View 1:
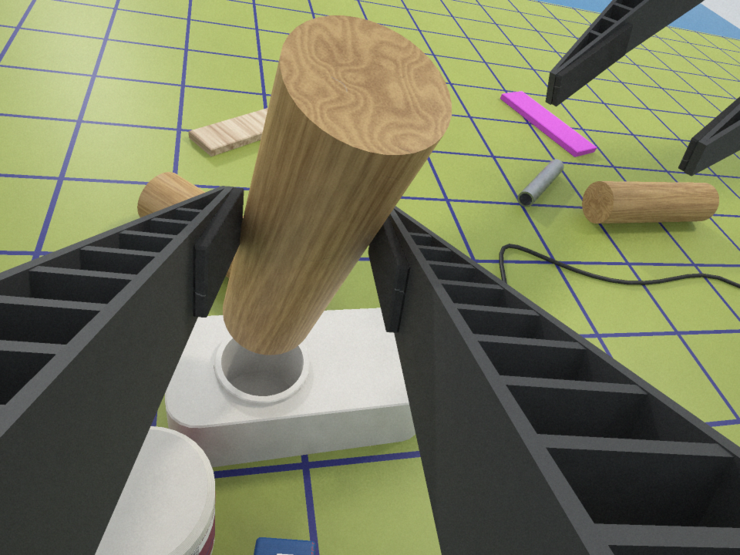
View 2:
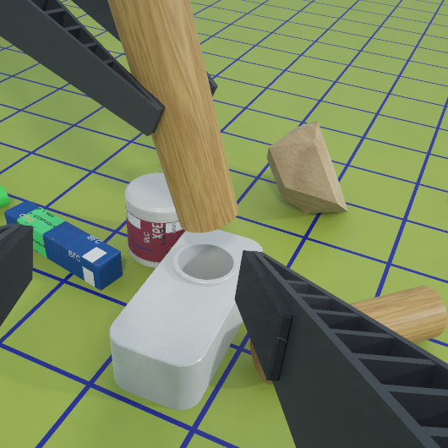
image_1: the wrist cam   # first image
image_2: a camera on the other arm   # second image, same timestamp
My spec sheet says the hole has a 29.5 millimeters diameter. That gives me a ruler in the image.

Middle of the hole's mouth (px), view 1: [263, 360]
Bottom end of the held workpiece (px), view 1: [269, 311]
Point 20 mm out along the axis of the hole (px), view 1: [267, 327]
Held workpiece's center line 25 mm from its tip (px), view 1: [283, 279]
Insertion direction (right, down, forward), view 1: [-0.22, 0.67, 0.71]
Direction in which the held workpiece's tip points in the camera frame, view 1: [-0.33, 0.42, 0.84]
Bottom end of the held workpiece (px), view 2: [208, 215]
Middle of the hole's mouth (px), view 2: [205, 261]
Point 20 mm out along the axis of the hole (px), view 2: [207, 229]
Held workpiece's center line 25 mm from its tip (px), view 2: [195, 168]
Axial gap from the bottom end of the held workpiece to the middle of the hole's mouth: 28 mm
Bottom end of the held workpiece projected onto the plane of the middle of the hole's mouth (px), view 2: [205, 261]
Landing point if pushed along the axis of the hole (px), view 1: [263, 360]
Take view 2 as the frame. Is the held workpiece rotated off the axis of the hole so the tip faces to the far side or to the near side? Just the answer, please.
Near side
